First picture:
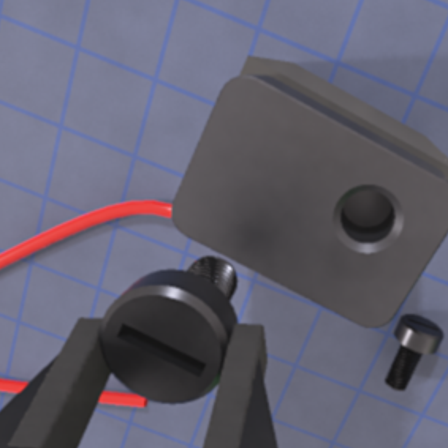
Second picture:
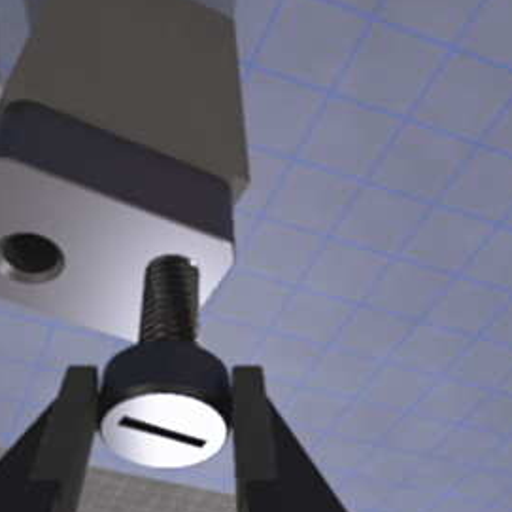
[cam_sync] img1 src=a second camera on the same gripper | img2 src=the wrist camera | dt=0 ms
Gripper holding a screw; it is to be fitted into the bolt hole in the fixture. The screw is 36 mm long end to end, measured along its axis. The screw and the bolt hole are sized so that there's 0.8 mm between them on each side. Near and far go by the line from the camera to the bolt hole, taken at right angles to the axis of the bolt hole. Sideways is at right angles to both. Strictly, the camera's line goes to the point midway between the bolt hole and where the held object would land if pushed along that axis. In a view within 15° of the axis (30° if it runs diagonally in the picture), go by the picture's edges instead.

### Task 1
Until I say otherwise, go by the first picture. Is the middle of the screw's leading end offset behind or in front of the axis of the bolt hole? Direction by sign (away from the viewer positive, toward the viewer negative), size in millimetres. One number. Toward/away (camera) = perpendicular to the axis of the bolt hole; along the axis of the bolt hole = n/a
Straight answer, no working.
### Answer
+23
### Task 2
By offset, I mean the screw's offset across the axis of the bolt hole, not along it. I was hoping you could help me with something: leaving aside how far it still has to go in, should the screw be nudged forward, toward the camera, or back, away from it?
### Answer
forward
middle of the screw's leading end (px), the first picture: [213, 278]
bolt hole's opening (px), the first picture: [367, 219]
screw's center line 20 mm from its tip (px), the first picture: [188, 313]
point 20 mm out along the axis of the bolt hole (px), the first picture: [368, 242]
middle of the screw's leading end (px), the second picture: [172, 272]
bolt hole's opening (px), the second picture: [28, 258]
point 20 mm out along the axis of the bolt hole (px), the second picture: [8, 326]
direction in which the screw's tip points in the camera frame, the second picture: [0.00, -0.56, 0.83]
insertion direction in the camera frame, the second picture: [-0.01, -0.55, 0.83]
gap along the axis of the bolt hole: 15 mm
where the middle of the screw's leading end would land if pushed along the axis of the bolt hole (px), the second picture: [174, 222]
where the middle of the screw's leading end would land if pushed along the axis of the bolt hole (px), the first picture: [228, 258]
